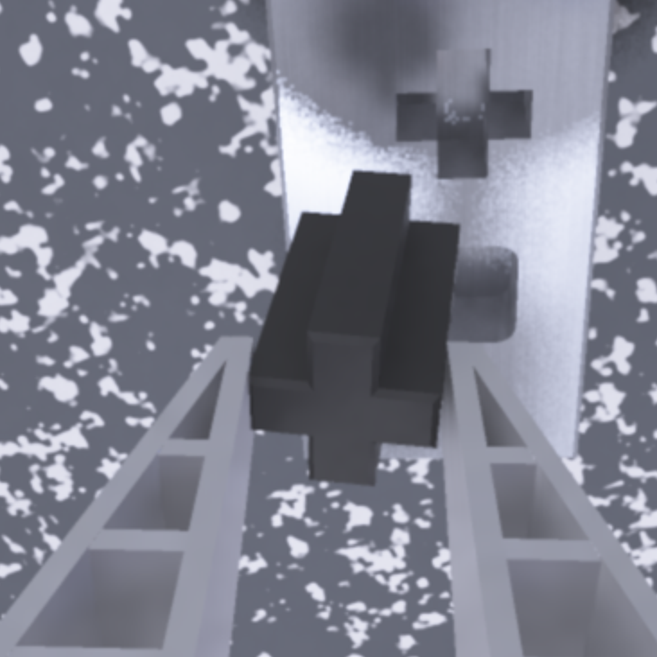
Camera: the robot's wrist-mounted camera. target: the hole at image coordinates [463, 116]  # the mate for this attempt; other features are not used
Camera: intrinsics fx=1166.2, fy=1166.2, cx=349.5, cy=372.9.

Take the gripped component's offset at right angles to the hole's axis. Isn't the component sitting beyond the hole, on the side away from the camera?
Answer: Yes
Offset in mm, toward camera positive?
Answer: -2 mm
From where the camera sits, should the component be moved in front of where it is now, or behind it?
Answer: in front
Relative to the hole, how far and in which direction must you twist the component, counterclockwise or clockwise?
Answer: Twist it 4° counterclockwise.
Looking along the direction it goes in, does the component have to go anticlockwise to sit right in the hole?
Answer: Yes
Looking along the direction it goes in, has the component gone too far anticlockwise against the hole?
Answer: No
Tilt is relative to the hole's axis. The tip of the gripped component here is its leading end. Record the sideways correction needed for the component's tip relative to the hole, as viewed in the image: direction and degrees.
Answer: Left, 5°
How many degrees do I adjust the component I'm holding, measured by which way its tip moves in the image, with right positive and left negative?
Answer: -5°
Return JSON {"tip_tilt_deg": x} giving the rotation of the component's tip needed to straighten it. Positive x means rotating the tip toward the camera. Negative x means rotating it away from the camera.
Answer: {"tip_tilt_deg": -3}
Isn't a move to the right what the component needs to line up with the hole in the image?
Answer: Yes
